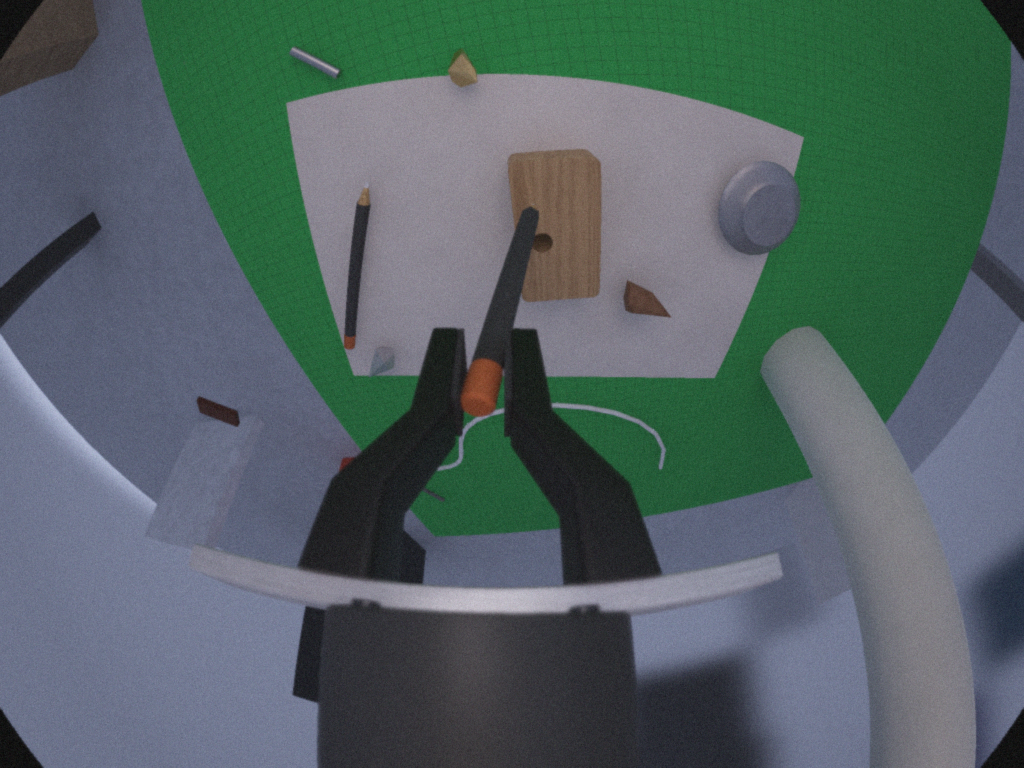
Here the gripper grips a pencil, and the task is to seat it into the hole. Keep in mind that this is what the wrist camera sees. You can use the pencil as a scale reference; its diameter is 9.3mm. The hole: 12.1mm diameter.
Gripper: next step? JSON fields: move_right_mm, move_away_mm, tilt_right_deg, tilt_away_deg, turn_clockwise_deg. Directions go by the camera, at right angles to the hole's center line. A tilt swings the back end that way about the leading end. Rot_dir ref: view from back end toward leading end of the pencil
{"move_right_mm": 0.5, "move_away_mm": 24.9, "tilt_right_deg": 10, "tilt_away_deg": -1, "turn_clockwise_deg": 0}
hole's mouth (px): x=542, y=242
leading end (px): x=533, y=204
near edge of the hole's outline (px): x=540, y=233
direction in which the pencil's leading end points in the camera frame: [0.15, -0.74, 0.66]
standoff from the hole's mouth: 4.3 mm
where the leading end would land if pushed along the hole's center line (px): x=533, y=202
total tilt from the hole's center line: 10 degrees
